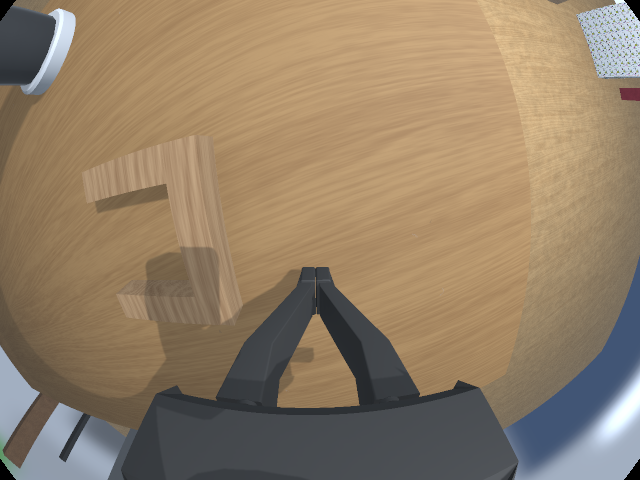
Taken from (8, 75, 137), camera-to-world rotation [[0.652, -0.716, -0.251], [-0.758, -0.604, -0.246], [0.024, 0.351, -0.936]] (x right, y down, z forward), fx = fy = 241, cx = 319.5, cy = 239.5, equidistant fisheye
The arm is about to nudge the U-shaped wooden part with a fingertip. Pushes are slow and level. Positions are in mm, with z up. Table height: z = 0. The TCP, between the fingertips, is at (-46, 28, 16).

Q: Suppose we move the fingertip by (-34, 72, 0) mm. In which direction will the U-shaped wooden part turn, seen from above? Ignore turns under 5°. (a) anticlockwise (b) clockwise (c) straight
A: c
